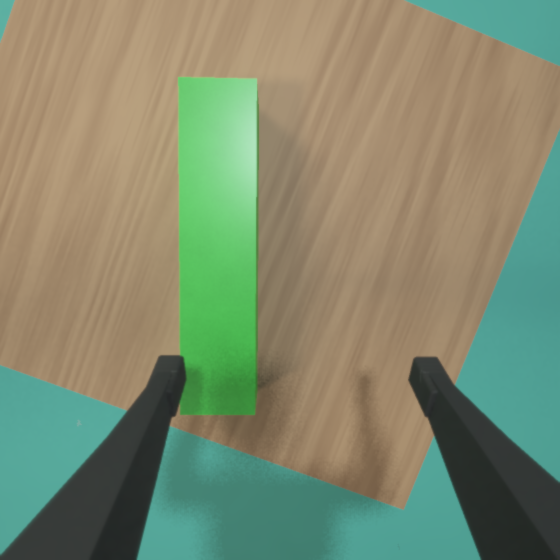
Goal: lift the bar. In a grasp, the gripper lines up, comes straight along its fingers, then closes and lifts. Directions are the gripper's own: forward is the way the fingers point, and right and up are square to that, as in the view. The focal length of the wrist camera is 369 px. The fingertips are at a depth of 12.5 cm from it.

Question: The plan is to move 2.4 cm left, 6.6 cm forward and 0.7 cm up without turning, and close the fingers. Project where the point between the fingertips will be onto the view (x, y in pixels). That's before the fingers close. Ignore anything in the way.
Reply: (242, 264)

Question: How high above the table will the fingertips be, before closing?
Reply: 1.6 cm

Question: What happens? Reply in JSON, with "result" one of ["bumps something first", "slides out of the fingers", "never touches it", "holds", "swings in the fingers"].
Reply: {"result": "holds"}

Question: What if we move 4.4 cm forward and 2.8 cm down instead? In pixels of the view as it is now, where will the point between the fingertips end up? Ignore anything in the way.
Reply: (290, 351)

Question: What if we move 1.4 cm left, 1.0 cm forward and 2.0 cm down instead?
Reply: (259, 390)

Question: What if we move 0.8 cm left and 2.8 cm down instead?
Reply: (273, 425)

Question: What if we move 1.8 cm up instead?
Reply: (301, 323)
